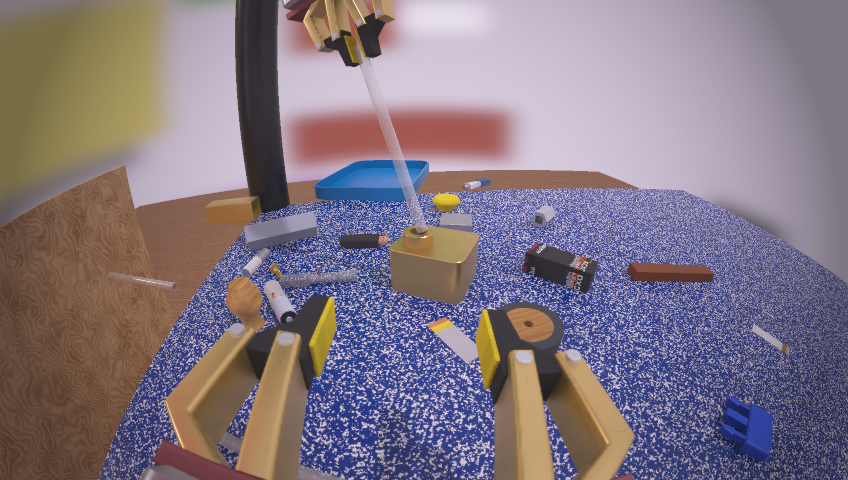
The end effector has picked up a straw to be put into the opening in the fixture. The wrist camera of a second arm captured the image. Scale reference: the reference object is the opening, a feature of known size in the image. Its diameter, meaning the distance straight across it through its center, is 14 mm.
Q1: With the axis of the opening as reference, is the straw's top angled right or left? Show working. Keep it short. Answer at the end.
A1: Bottom at (422, 230)
50 mm back along its center line: (401, 168)
If it were straight, that would be at (421, 165)
The difference has a component of 20.9 px left
At about 1.4 px/mm, that's 20.9 / 1.4 = 14.9 mm
Its top leans asin(14.9 / 50) = 17° that way, so its bottom points right
So: Left
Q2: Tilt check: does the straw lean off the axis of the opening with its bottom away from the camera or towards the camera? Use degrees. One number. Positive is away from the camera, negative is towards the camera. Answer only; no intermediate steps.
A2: -4
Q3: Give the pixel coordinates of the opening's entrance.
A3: (418, 230)
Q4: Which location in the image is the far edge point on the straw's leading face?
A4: (422, 228)
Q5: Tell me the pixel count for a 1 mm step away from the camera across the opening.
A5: 0.5
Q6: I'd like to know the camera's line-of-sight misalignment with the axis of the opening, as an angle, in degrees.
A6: 67 degrees
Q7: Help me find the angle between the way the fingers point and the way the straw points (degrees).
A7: 0 degrees
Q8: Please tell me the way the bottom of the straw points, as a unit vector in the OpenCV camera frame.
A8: [0.30, 0.89, 0.34]
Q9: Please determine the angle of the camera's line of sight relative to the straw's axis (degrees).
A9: 72 degrees
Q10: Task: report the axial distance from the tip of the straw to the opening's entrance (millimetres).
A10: 1.9 mm
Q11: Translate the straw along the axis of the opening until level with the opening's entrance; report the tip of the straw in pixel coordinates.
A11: (422, 232)
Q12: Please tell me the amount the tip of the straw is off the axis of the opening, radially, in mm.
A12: 4.9 mm
